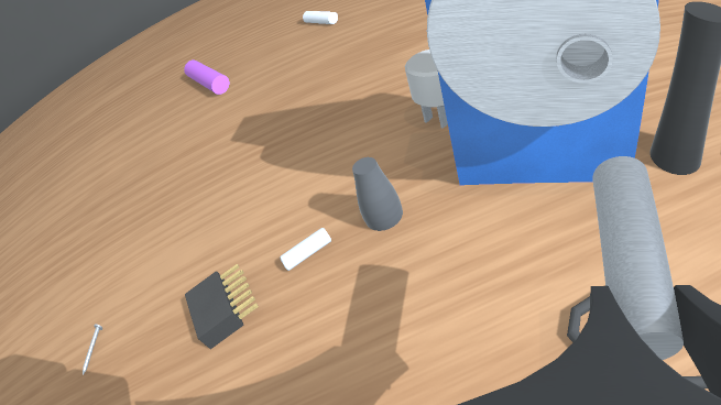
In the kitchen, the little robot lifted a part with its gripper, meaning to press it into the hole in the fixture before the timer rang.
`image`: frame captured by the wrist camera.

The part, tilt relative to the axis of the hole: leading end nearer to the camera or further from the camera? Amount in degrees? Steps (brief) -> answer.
If it were straight, the part would be seen about 45° from end-on
It's seen about 45° from end-on
Its rear end leans 45 - 45 = 0°
Answer: 0°

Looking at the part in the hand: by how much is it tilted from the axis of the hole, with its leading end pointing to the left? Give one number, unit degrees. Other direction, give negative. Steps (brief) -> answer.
Leading end at (620, 177)
30 mm back along its center line: (636, 267)
If it were straight, that would be at (635, 268)
The difference has a component of 0.8 px to the right
At about 4.27 px/mm, that's 0.8 / 4.27 = 0.2 mm
Its rear end leans asin(0.2 / 30) = 0° that way
Answer: 0
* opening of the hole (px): (584, 60)
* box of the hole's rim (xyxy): [560, 40, 608, 79]
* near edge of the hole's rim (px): (580, 40)
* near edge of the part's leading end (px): (617, 156)
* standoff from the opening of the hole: 63.3 mm
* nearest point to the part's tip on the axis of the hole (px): (604, 179)
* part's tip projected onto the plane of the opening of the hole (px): (596, 58)
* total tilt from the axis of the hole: 1°
